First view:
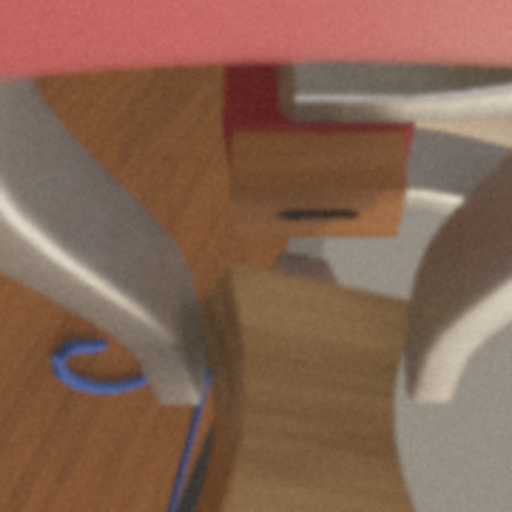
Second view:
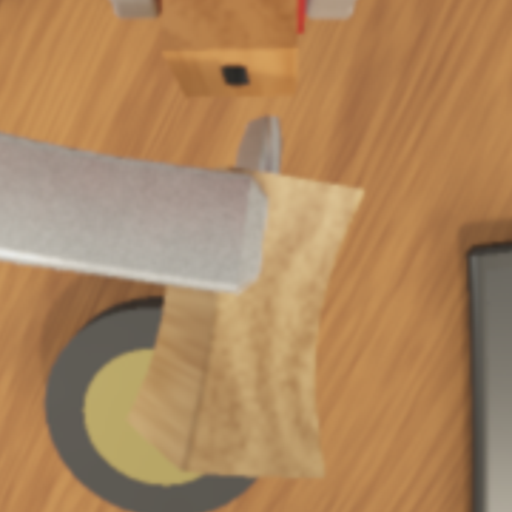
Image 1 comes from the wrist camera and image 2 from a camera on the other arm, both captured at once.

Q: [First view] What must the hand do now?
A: Swing the gripped part's back end 8.2° to the far side, pivoting on its leading end. Twist it 23.3° counterclockwise, as seen from its back end. Move the gripped part 2.3 mm right and 3.7 mm to the near side. Then slide it straight in.

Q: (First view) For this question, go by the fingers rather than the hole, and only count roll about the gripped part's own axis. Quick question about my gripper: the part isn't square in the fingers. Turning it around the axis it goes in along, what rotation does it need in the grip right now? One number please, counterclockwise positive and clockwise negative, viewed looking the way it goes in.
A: 23.4°

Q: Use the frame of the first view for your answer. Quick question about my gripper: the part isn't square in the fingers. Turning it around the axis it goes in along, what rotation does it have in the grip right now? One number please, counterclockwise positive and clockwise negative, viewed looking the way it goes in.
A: -23.4°

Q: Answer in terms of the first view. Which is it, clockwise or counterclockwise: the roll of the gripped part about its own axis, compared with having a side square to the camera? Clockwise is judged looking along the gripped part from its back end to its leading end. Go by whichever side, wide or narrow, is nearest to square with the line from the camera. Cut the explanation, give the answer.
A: clockwise

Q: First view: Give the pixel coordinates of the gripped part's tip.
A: x=304, y=258

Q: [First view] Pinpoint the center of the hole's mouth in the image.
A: x=318, y=214

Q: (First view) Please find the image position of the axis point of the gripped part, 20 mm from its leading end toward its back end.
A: x=303, y=377

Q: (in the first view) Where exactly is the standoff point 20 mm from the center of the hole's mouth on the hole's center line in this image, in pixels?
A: x=320, y=338

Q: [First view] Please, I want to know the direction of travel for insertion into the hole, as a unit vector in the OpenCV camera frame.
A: [0.00, -0.98, 0.20]

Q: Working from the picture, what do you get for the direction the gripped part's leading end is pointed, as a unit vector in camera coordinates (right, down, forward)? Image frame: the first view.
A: [0.01, -0.94, 0.33]

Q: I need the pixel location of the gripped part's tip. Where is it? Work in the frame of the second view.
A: x=263, y=120

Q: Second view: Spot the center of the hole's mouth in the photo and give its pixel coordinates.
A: x=235, y=75

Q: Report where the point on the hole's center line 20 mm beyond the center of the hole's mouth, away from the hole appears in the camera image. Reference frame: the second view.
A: x=236, y=223

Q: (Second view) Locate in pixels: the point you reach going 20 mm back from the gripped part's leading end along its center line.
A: x=243, y=265

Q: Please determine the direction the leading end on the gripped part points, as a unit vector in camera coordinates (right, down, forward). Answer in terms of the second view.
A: [0.14, -0.96, 0.25]

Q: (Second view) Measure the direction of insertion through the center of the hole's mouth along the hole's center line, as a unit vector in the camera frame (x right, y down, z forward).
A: [0.00, -0.96, 0.26]

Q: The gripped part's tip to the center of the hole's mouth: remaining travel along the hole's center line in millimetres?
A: 5.7 mm

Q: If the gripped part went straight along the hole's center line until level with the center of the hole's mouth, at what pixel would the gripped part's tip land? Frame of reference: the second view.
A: x=263, y=79

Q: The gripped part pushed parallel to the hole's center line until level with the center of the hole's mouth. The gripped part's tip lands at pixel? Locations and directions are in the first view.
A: x=303, y=224
